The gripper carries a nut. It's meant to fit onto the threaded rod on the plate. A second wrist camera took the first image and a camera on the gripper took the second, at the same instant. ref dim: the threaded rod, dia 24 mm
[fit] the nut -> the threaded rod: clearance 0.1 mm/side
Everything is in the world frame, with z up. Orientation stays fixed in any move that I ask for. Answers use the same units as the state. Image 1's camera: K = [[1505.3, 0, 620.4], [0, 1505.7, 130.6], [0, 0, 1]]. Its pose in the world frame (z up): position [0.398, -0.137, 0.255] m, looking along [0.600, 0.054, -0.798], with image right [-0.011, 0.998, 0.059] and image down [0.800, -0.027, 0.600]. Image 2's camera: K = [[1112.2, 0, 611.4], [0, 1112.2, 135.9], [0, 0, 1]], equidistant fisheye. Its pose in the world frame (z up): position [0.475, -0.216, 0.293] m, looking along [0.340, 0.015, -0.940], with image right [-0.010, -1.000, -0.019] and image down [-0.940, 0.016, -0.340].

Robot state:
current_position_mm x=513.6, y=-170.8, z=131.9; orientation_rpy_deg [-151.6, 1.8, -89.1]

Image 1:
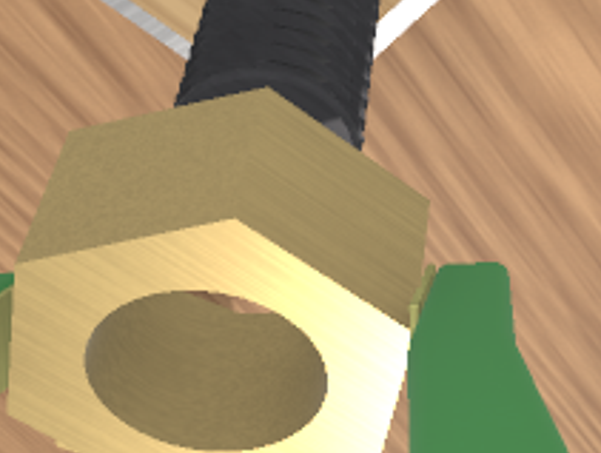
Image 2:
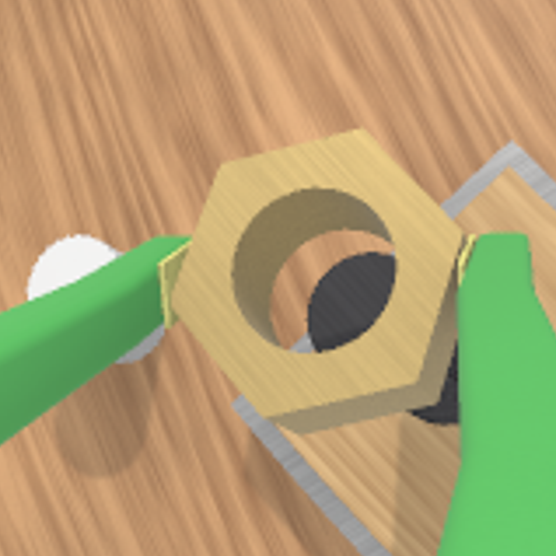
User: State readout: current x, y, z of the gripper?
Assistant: x=513.6, y=-170.8, z=131.9

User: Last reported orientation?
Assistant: [-151.6, 1.8, -89.1]

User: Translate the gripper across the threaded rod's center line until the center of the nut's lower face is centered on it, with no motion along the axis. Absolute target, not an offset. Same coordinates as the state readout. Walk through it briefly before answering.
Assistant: Now at x=513.6, y=-170.8, z=131.9
Move by x=1.3, y=0.0, z=0.0
x: 513.6 + 1.3 = 514.9
y: -170.8 + 0.0 = -170.8
z: 131.9 + 0.0 = 131.9
Answer: x=514.9, y=-170.8, z=131.9
